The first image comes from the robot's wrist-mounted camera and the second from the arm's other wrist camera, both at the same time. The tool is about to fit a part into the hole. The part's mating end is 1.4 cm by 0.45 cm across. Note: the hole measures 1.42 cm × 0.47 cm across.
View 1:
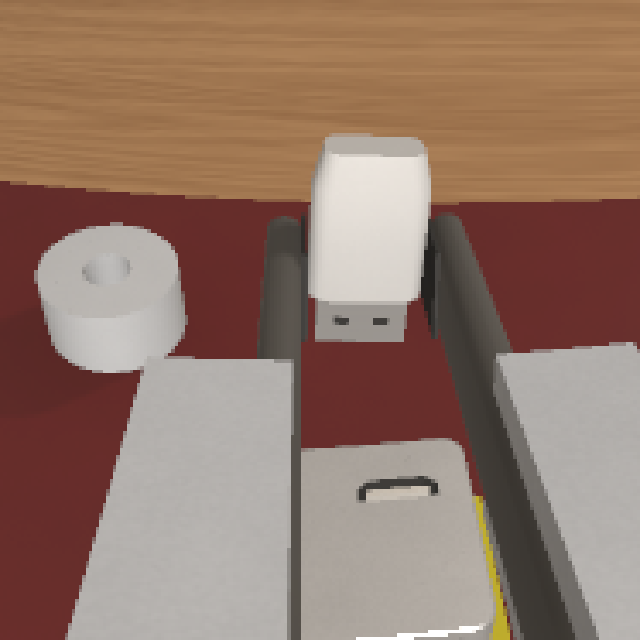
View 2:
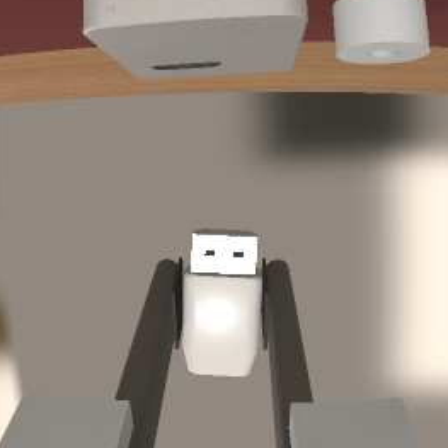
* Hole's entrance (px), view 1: (397, 488)
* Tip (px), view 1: (358, 334)
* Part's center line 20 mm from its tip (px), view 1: (367, 230)
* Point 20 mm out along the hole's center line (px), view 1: (399, 422)
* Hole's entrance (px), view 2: (186, 66)
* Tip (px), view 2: (225, 232)
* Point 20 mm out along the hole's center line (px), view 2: (190, 161)
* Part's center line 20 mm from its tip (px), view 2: (221, 314)
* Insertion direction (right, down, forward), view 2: [-0.04, -1.00, -0.05]
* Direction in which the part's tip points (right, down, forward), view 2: [0.05, -0.97, -0.23]
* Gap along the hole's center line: 35.5 mm
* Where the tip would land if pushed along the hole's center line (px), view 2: (218, 71)
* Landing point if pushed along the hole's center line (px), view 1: (359, 462)
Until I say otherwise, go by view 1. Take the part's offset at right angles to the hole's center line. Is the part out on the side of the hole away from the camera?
Yes
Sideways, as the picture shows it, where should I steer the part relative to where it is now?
Further right
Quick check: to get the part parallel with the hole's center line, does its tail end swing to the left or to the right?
Left
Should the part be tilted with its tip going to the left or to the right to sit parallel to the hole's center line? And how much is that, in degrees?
Right, 5°
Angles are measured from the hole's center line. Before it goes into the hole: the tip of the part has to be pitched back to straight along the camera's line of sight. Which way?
Away from the lens
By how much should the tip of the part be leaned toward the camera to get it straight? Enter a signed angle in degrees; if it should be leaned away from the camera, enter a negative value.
-11°
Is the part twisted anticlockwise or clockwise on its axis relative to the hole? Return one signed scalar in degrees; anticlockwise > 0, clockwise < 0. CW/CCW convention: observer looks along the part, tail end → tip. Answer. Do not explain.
-2
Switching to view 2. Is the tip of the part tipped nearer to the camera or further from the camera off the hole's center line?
Nearer
